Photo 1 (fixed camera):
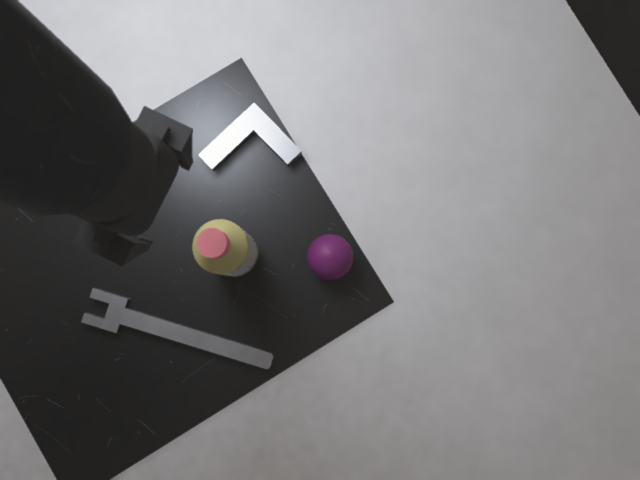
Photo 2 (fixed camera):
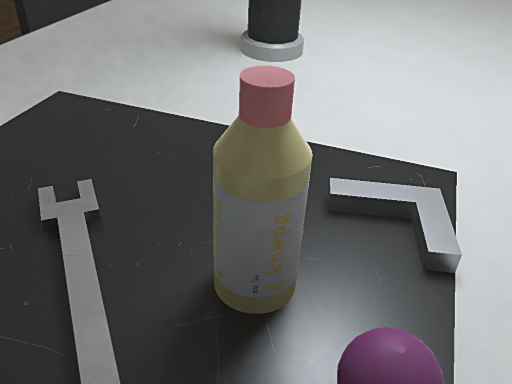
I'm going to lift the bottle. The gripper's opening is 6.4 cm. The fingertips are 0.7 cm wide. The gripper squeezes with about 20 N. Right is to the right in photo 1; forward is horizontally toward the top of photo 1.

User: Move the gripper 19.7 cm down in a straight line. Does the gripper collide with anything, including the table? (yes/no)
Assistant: yes
